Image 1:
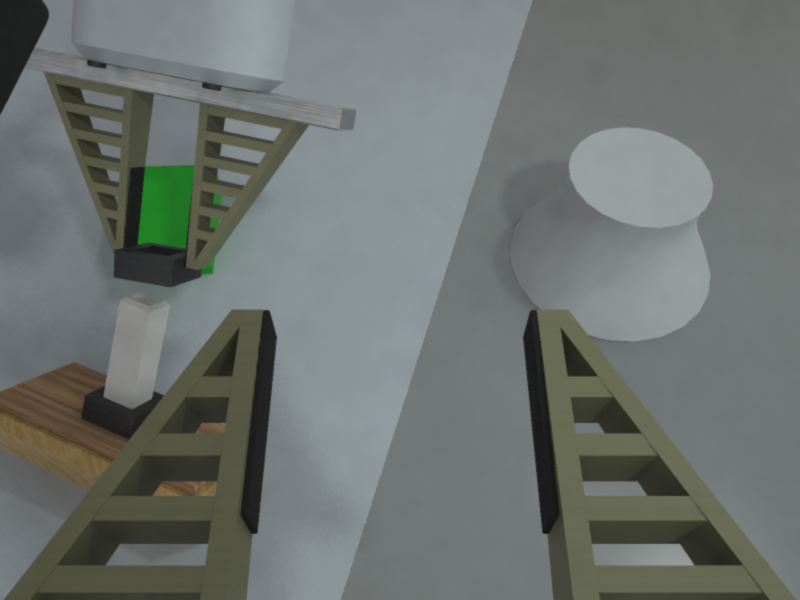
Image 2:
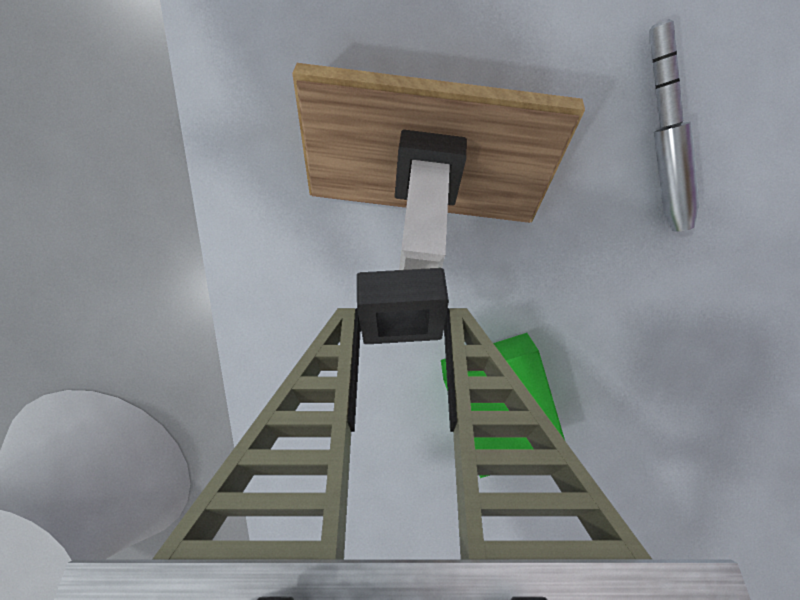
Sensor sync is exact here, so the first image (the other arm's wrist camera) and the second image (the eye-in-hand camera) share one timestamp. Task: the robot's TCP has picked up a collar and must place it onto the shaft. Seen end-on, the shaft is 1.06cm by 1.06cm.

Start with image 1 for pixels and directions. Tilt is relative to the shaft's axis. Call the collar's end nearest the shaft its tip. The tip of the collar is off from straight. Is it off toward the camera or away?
toward
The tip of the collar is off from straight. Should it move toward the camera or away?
away
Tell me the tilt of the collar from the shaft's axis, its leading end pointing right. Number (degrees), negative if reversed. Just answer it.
+7
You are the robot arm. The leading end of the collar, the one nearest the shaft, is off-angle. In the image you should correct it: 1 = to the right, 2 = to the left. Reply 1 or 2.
2
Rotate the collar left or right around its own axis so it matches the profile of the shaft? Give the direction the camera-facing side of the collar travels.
Left
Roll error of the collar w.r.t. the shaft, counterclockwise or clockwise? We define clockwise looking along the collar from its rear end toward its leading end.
Counterclockwise
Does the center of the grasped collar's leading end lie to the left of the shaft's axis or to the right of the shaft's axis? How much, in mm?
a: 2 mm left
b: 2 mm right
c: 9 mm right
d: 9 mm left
b
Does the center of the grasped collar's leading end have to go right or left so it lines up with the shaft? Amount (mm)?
Left, 2 mm
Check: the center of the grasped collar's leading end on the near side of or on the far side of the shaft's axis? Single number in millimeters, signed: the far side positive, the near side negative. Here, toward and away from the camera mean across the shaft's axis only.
-4
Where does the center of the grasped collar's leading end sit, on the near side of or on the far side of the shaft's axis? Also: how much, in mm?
Near side, 4 mm
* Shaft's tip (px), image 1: (146, 299)
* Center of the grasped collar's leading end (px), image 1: (158, 277)
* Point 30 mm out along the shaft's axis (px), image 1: (163, 206)
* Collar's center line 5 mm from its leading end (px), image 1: (159, 261)
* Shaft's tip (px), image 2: (420, 269)
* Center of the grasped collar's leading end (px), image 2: (400, 292)
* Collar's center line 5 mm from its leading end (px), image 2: (402, 311)
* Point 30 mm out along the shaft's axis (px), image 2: (410, 382)
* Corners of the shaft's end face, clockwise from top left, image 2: (405, 257), (439, 261), (434, 281), (402, 277)
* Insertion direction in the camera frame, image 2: [0.09, -0.83, 0.55]
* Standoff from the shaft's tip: 9 mm
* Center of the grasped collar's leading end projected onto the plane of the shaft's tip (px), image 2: (404, 262)
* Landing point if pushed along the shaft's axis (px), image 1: (153, 305)
